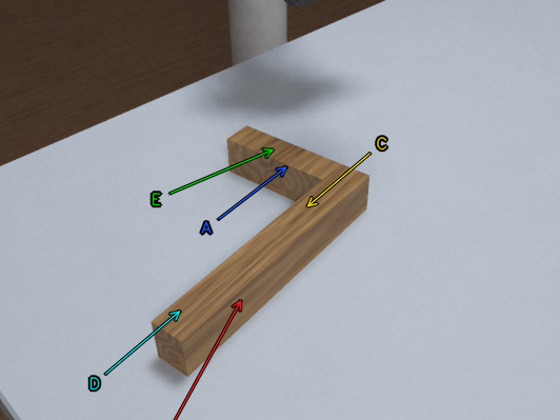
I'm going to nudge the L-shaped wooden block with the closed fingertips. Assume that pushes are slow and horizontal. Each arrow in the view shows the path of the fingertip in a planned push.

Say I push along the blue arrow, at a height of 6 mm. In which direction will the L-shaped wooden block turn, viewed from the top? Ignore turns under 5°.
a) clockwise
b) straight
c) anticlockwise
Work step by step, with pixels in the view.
The push goes from [218, 219] to [285, 167].
In the view, it goes mostly right.
The center of mass is at [277, 225]. Projected to the push's height, it's at [277, 235].
The push's line passes above the center of mass.
Pushing right, above the center of mass, turns it clockwise.
Answer: a
